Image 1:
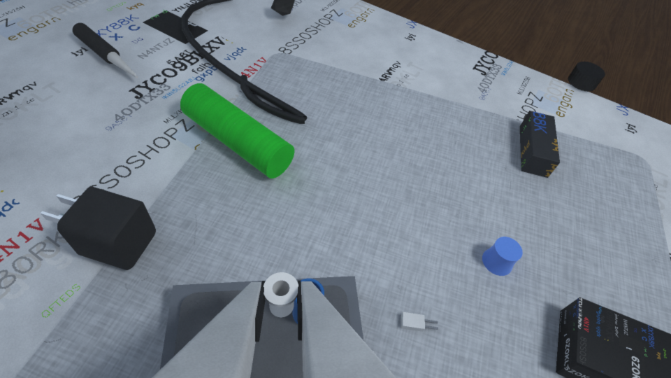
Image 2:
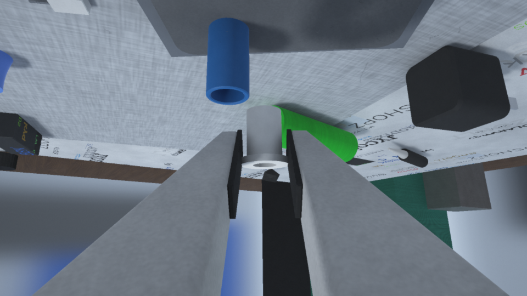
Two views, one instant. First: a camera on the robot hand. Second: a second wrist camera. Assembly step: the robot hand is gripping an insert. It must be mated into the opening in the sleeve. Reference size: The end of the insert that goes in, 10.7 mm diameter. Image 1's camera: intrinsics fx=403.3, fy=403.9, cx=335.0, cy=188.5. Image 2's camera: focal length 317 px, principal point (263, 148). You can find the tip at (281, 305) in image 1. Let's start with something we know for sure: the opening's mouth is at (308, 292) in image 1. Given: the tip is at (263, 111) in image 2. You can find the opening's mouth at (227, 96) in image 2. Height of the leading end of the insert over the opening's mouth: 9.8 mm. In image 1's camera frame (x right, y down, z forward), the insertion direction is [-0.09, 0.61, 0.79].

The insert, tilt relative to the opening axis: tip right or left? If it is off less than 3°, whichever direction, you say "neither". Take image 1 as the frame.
neither

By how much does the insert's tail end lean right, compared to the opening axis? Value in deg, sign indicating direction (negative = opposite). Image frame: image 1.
0

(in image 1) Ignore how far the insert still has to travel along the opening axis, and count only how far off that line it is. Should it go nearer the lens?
No

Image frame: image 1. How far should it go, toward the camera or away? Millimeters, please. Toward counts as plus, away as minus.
-10.5 mm

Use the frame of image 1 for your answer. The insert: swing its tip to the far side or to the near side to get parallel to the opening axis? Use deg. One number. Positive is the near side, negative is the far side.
-2
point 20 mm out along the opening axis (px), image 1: (310, 273)
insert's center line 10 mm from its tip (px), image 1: (281, 295)
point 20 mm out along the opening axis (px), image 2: (226, 152)
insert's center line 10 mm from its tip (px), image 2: (264, 142)
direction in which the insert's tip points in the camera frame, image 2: [-0.02, -0.97, 0.23]
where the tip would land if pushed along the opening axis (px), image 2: (263, 82)
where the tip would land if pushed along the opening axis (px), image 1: (281, 313)
